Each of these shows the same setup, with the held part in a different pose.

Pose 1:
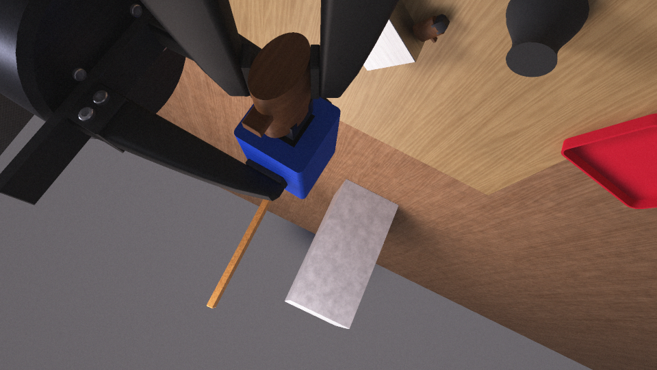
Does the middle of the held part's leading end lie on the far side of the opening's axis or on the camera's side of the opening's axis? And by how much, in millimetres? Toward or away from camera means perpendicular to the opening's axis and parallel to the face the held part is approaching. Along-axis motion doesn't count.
Far side, 0.2 mm

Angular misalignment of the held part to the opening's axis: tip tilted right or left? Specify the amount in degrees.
0°

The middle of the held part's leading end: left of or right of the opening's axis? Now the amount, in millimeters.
Right, 0.2 mm
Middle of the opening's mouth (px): (287, 121)

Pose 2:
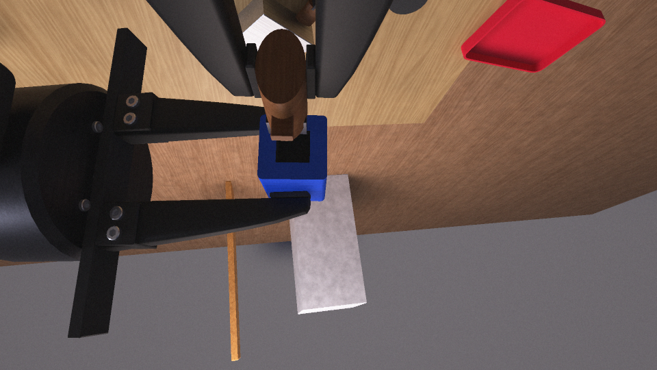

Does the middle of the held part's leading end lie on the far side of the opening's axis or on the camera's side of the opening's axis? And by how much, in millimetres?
0.0 mm

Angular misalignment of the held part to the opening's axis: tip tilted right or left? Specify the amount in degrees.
0°

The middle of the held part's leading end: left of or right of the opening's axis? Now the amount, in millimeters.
0.0 mm
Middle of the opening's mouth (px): (293, 146)

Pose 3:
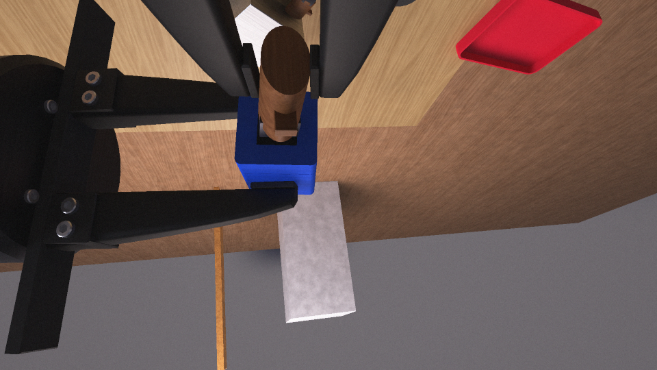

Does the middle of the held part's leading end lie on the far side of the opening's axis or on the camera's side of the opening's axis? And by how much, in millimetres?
Camera's side, 0.3 mm

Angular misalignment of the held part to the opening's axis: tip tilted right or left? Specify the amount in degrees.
Left, 8°
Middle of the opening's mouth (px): (277, 126)

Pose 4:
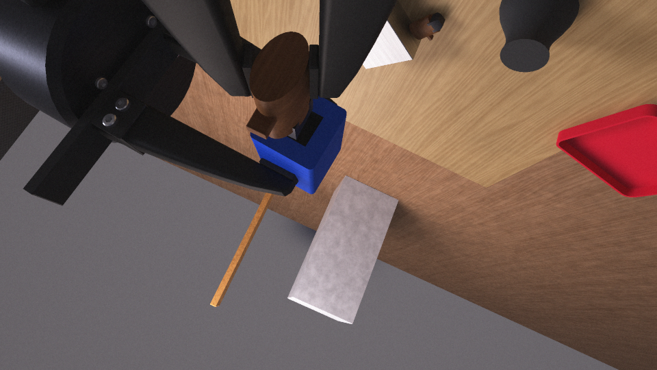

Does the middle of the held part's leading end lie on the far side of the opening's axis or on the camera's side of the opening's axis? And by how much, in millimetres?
Camera's side, 3.4 mm

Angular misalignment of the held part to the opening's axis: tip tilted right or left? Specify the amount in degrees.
0°

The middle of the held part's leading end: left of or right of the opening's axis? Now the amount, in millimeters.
Left, 3.1 mm
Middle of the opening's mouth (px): (298, 123)
